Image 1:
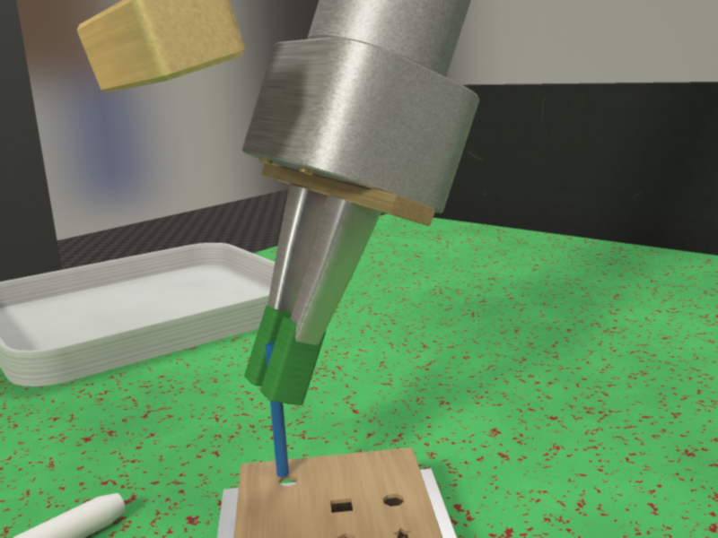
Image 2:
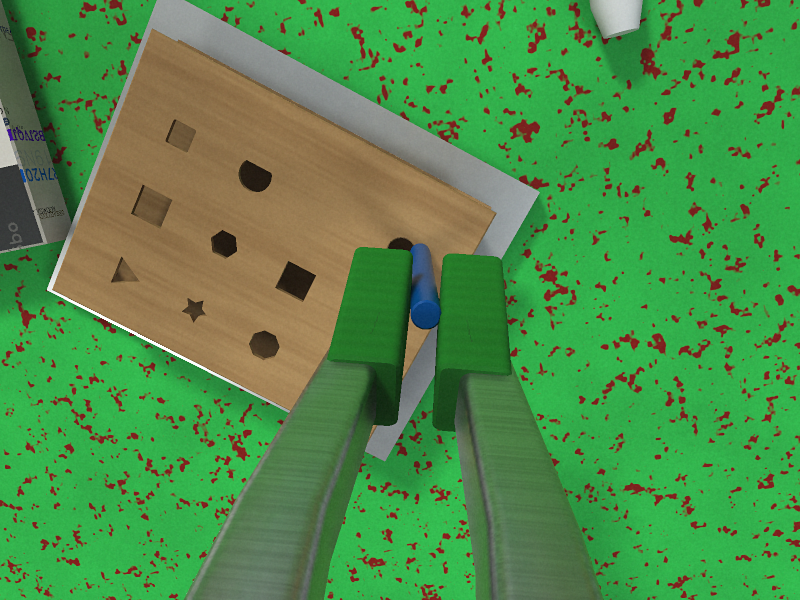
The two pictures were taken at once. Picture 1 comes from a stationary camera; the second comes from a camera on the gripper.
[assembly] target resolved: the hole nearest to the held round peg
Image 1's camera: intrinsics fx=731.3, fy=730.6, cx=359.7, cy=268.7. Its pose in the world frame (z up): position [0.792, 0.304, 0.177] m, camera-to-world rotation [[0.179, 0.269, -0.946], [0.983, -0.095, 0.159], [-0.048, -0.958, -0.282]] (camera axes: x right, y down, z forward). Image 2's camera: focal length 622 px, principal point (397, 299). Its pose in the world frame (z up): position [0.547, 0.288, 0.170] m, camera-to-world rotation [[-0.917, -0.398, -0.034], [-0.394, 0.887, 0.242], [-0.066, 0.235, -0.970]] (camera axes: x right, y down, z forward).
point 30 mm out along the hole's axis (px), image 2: (391, 277)
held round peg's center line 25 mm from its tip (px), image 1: (277, 414)
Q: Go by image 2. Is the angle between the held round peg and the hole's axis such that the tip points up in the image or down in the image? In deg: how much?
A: up, 1 deg
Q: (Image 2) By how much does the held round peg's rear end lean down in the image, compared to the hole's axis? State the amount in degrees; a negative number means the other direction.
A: 1
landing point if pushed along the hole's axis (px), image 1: (283, 475)
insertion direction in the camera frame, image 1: [0.05, 0.96, 0.28]
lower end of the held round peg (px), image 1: (283, 474)
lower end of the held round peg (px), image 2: (420, 253)
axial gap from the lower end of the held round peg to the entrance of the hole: 0 mm
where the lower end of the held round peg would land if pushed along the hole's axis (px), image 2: (420, 253)
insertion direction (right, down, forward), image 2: [0.07, -0.23, 0.97]
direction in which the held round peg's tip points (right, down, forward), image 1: [0.06, 0.97, 0.23]
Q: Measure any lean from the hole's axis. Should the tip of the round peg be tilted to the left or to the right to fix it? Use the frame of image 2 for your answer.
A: The tip should be tilted to the right.
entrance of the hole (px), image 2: (401, 252)
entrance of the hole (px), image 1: (288, 480)
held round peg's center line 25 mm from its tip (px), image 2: (422, 276)
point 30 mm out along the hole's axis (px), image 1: (282, 409)
